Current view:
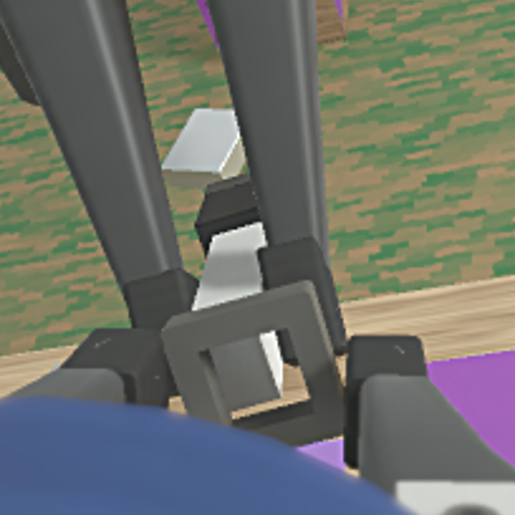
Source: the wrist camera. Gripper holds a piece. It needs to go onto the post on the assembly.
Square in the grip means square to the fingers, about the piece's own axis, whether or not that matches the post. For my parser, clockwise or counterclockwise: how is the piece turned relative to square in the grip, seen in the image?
counterclockwise

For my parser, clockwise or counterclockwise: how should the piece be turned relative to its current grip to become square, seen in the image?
clockwise

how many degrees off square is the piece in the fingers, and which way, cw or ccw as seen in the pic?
16.9° ccw

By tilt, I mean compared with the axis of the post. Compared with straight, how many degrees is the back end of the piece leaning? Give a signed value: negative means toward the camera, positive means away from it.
-4.5°

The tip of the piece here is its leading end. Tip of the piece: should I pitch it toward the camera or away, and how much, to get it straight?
Toward, 4.5°

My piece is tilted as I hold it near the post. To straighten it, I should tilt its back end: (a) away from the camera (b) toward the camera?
a

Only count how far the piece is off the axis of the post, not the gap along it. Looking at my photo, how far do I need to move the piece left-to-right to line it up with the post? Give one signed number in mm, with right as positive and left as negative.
-4.2 mm

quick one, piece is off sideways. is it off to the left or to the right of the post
to the right

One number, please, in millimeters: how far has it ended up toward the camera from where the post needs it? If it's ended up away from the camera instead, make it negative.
+2.7 mm

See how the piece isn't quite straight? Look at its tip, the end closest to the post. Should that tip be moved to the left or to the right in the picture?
Left

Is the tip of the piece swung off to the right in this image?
Yes.

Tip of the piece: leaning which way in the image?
Right
